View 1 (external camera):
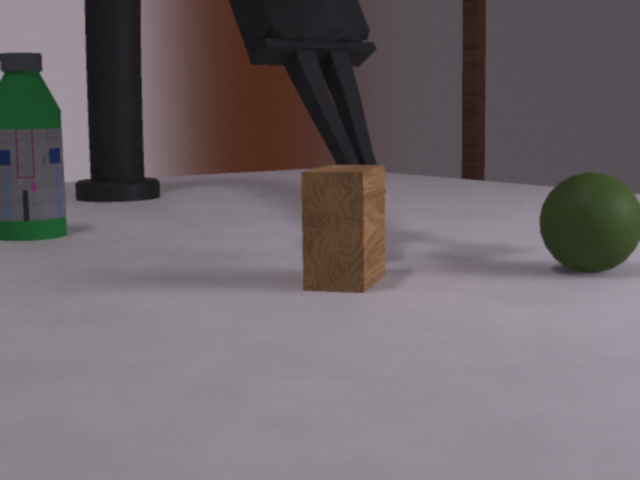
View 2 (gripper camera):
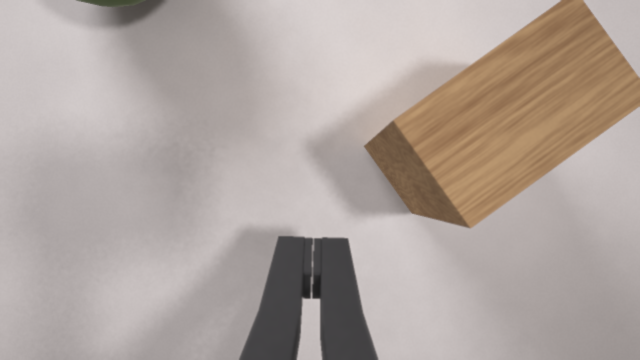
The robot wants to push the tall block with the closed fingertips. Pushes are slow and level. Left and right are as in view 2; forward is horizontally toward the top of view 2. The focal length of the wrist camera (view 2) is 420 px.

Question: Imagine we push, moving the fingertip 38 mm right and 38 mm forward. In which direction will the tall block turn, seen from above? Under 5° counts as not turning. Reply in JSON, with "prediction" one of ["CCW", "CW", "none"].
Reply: {"prediction": "CW"}

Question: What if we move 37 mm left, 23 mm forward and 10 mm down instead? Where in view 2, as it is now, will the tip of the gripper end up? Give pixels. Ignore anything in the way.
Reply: (197, 173)

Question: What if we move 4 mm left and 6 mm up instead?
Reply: (297, 253)
